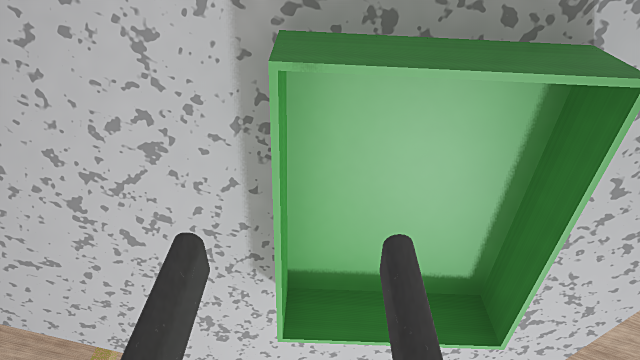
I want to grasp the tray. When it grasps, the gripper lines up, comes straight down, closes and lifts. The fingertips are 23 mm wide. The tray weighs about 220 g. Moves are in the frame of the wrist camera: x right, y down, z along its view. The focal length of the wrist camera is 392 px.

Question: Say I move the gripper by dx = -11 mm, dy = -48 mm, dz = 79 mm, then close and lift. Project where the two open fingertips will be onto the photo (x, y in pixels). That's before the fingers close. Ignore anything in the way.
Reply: [228, 140] and [337, 140]

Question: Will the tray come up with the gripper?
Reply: Yes
